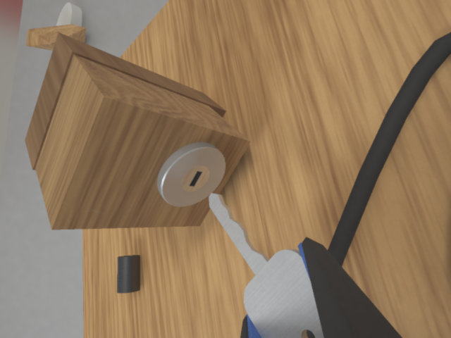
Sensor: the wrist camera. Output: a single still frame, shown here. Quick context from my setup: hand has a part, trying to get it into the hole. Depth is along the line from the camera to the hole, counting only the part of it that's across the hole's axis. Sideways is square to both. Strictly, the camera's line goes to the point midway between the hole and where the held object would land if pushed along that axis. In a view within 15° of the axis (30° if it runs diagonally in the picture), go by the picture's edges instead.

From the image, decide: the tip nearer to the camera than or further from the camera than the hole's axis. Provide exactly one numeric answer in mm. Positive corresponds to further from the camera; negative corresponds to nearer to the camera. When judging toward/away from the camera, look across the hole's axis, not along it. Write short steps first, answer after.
Tip at [211, 195], hole at [195, 178]
Gap along the axis ≈ 9.9 mm
Pushed straight in, it lands at [198, 179]
Its miss has a component of 2.0 px further from the camera
Scale that way ≈ 1.69 px/mm
Offset = 2.0 / 1.69 = 1.2 mm
=> +1.2

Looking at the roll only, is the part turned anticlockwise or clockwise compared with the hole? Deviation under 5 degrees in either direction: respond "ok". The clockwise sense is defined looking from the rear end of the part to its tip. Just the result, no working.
ok

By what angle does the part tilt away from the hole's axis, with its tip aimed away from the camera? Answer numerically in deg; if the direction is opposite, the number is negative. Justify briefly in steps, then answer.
If it were straight, the part would be seen about 54° from end-on
It's seen about 57° from end-on
Its rear end leans 57 - 54 = 3° further from the camera, so its tip points nearer to the camera
=> -3
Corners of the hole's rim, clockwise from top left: [197, 171], [202, 171], [194, 186], [189, 185]
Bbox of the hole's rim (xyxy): [189, 171, 202, 186]
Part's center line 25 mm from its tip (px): [250, 249]
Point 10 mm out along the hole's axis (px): [209, 195]
